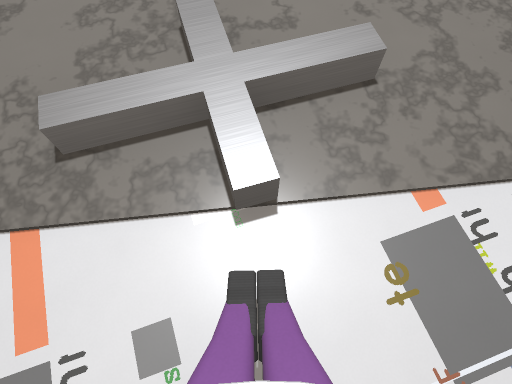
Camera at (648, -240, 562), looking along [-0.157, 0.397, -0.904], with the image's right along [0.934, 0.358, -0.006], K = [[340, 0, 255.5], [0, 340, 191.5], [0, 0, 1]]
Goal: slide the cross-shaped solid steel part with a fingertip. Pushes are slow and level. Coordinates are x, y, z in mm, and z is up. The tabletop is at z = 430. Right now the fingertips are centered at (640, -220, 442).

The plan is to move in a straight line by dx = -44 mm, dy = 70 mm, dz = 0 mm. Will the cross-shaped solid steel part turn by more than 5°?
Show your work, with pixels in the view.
The push goes from (256, 283) to (221, 99).
In the view, it goes mostly up.
The center of mass is at (220, 86).
The push's line passes through the center of mass.
Pushing up, through the center of mass, slides it with almost no turn.
Answer: No

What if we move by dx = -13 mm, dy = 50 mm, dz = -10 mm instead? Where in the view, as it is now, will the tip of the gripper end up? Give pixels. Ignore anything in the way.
(269, 168)
